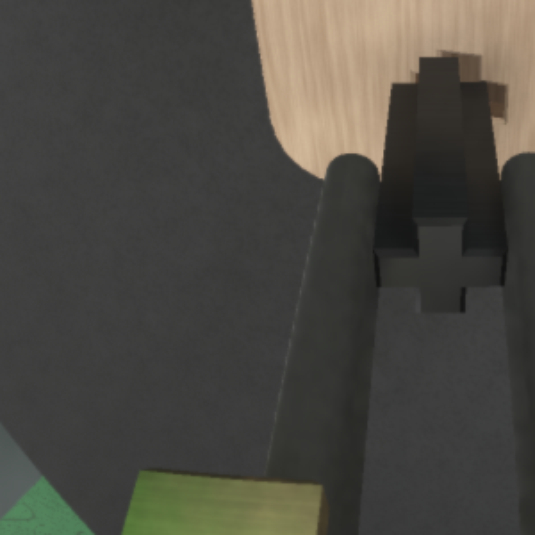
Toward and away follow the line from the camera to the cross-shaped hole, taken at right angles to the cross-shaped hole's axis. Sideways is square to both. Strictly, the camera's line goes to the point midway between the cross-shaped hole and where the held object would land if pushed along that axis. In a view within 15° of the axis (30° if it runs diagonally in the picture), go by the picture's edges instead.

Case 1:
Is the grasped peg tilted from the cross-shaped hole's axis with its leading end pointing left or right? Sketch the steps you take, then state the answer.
Leading end at (439, 96)
50 mm back along its center line: (440, 253)
If it were straight, that would be at (348, 242)
The difference has a component of 84.4 px right
At about 6.33 px/mm, that's 84.4 / 6.33 = 13.3 mm
Its tail end leans asin(13.3 / 50) = 15° that way, so its leading end points left
Answer: left

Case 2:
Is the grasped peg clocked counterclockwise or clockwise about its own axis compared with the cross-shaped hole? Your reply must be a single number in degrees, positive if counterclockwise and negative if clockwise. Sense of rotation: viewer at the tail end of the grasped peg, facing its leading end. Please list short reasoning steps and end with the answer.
Across its leading end, its midline runs from (396, 97) to (481, 96)
Matched to the cross-shaped hole, that would run from (396, 97) to (481, 96)
So it's rolled about 0°
Answer: 0
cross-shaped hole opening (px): (458, 97)
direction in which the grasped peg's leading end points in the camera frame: [0.03, -0.66, 0.75]
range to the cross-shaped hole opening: 14.8 cm
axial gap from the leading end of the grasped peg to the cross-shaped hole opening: 4.5 mm
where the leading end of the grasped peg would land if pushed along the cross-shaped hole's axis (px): (445, 87)
